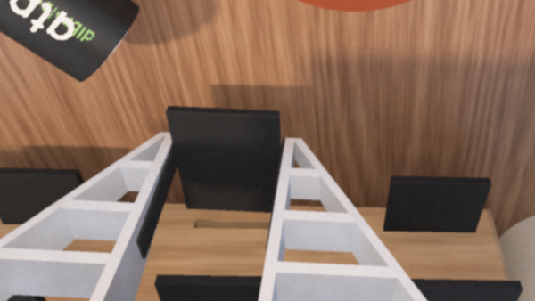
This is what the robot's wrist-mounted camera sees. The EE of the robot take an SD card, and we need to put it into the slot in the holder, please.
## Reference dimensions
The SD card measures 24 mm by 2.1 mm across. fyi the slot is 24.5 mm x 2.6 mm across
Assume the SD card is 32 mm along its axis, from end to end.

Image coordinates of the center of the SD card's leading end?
(235, 208)
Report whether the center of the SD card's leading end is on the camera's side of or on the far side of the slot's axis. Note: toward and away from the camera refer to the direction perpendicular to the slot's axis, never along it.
camera's side
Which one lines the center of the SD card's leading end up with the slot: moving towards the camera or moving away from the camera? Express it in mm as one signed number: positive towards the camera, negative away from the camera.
-1.0
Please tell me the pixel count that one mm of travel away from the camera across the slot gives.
3.1
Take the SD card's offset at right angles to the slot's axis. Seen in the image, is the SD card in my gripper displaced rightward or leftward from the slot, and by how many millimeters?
Leftward, 1.0 mm
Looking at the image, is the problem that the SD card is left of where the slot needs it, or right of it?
It's left of it.
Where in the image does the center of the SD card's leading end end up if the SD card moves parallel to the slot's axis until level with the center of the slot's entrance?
(238, 228)
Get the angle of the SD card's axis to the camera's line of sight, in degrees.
40 degrees
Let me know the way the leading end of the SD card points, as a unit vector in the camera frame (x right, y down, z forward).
[-0.03, 0.78, 0.63]
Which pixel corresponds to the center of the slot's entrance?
(241, 224)
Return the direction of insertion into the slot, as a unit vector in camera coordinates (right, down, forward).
[-0.03, 0.76, 0.65]
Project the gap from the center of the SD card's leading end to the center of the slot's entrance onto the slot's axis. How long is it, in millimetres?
8.2 mm
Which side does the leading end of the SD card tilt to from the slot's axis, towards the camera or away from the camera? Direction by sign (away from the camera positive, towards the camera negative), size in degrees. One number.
-2
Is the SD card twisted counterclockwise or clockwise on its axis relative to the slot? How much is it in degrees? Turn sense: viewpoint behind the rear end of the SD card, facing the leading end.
clockwise, 2 degrees
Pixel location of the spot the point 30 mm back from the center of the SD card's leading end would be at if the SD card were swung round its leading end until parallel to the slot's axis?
(223, 120)
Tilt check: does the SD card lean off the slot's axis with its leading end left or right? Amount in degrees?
0 degrees
